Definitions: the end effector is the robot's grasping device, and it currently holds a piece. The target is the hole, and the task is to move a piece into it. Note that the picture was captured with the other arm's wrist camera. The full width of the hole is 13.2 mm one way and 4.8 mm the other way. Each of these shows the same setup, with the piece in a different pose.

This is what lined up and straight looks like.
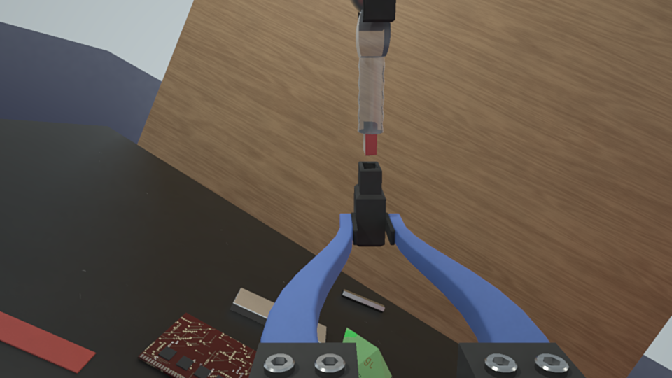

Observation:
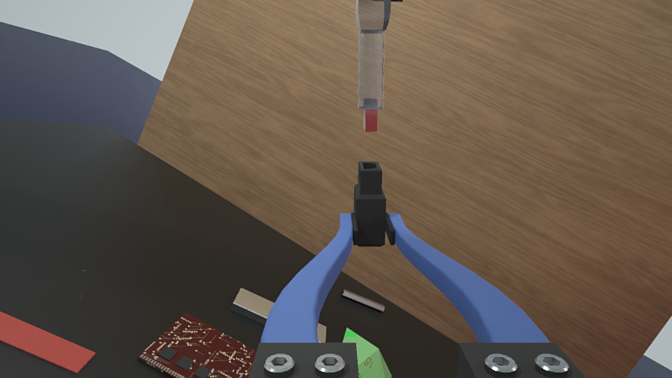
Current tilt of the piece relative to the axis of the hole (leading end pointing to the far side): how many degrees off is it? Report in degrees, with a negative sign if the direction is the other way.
0

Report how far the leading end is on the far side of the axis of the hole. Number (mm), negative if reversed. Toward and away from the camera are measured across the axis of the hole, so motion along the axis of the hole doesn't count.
0

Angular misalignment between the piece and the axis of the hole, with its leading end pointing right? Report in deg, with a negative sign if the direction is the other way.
0

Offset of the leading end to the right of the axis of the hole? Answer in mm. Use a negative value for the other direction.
0

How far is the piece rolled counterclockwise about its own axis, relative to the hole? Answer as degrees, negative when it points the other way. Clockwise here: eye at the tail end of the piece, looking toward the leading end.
0

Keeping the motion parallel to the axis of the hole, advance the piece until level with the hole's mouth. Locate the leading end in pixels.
(369, 165)

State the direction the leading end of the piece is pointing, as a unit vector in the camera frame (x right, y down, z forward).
[0.00, 0.97, 0.25]

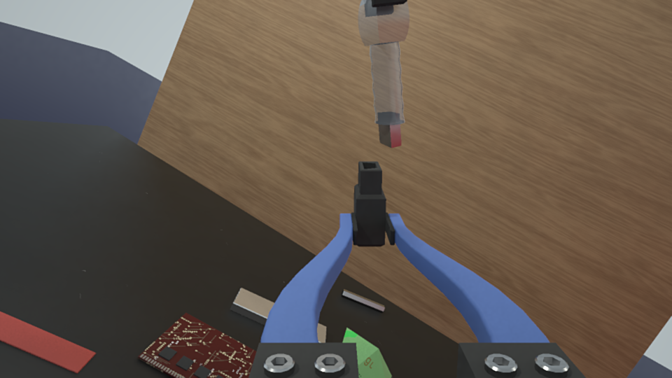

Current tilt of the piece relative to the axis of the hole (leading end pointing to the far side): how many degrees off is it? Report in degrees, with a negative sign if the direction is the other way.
2

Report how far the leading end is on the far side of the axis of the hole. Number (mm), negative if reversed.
-7

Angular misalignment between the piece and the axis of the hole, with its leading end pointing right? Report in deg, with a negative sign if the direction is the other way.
6

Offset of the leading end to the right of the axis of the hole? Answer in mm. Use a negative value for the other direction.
8

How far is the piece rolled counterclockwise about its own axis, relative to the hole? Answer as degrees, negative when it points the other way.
13

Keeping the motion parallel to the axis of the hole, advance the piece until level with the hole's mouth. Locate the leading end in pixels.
(390, 169)

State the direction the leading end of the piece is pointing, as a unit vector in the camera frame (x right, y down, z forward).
[0.10, 0.96, 0.27]
